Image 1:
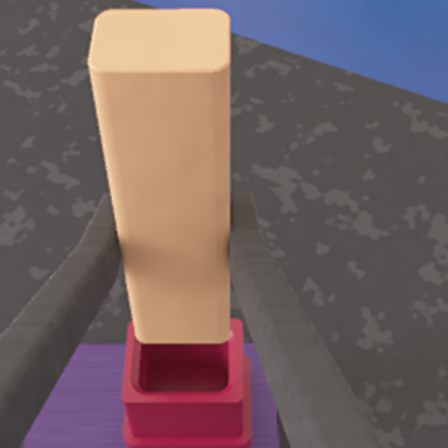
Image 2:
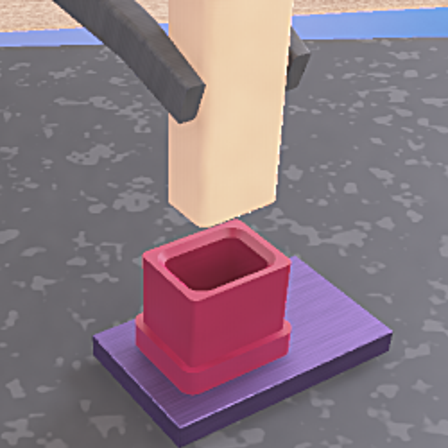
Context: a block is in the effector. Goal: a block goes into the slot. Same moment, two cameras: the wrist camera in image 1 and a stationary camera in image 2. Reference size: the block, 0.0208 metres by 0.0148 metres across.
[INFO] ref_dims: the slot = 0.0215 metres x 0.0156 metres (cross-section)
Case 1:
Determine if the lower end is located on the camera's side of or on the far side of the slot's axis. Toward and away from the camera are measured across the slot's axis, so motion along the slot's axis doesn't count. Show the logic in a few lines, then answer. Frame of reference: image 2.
Image 2: lower end at (221, 200), slot at (216, 258)
Image 1: lower end at (183, 315), slot at (183, 359)
Let g be the gap along the axis, d the offset away from image 2's camera, and s the offset to the right in image 2
s ≈ 0.3 mm
In image 2 it looks 12.5 mm out along the axis: 0.82 g + 0.57 d = 12.5
In image 1 it looks 9.6 mm out along the axis: 0.5 g - 0.61 d + 0.62 s = 9.6
Solving: g = 16.5 mm, d = -1.9 mm
Answer: camera's side
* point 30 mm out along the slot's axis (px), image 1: (174, 287)
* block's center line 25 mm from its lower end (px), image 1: (178, 246)
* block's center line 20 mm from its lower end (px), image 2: (225, 115)
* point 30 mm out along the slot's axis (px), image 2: (223, 139)
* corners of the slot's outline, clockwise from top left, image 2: (159, 256), (234, 228), (274, 260), (197, 290)
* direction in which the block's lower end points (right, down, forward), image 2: [0.01, 0.71, 0.71]
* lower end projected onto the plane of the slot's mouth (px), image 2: (217, 263)
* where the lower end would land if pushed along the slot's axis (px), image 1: (187, 352)
